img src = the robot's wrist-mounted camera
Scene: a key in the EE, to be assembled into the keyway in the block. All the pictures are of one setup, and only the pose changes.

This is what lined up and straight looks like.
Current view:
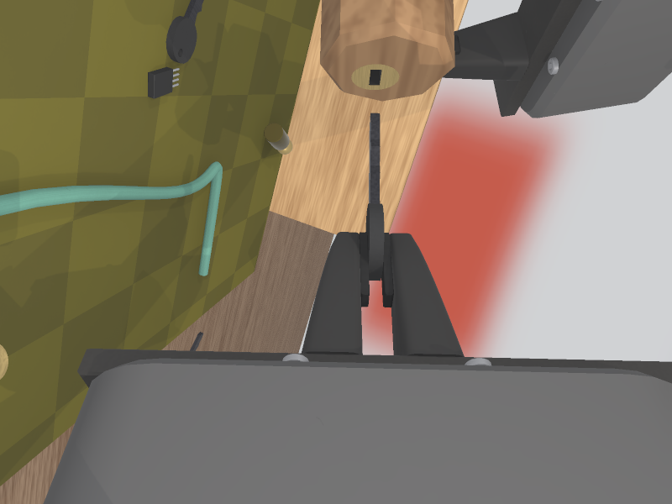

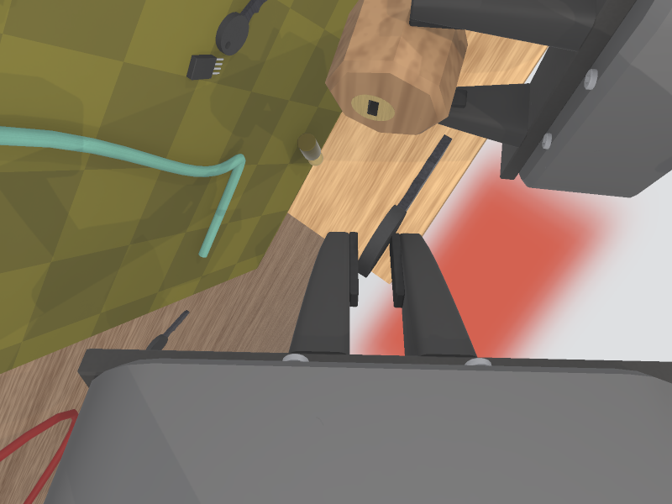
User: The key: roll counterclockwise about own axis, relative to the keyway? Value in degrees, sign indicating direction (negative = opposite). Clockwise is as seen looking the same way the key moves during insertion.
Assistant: 0
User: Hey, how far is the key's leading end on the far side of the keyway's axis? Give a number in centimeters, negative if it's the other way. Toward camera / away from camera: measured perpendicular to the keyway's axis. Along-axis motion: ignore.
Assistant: -0.58
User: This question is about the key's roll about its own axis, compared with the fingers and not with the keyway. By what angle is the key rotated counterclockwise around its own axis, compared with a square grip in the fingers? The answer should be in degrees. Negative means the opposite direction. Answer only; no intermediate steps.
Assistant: -2
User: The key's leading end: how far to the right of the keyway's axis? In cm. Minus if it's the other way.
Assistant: 2.36
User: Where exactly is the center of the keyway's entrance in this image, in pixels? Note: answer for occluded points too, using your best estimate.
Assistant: (372, 108)
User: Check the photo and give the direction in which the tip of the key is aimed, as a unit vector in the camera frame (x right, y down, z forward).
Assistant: [0.54, -0.80, 0.25]
